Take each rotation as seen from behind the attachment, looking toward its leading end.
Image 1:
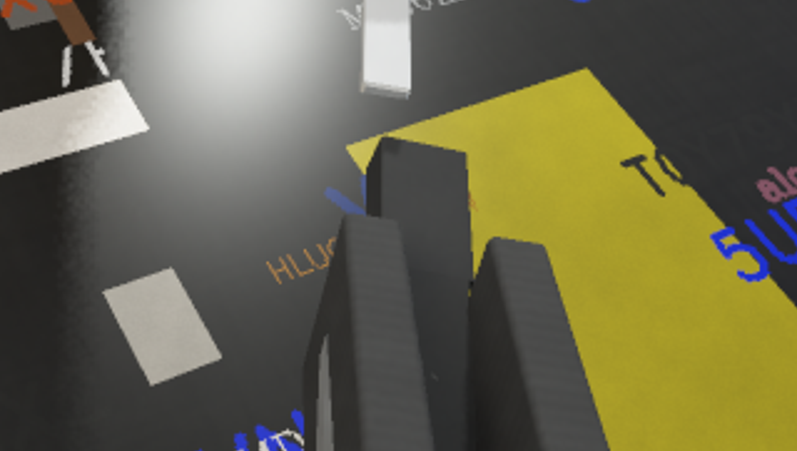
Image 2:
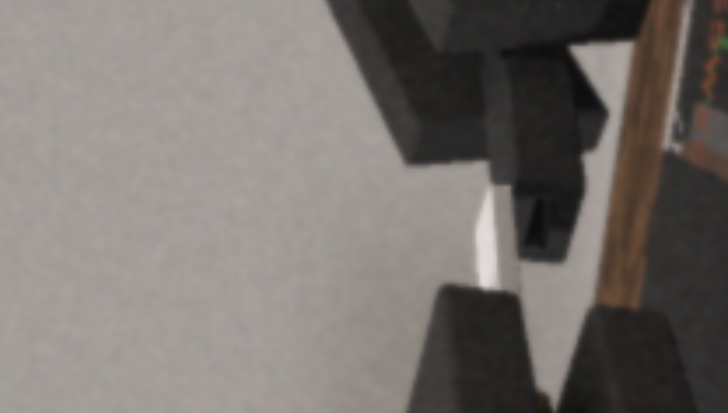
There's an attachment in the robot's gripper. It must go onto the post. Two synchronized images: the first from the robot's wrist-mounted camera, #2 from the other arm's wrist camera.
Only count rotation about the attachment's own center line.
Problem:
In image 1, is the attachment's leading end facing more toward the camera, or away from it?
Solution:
away
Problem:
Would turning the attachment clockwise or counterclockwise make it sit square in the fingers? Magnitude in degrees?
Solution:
3° counterclockwise
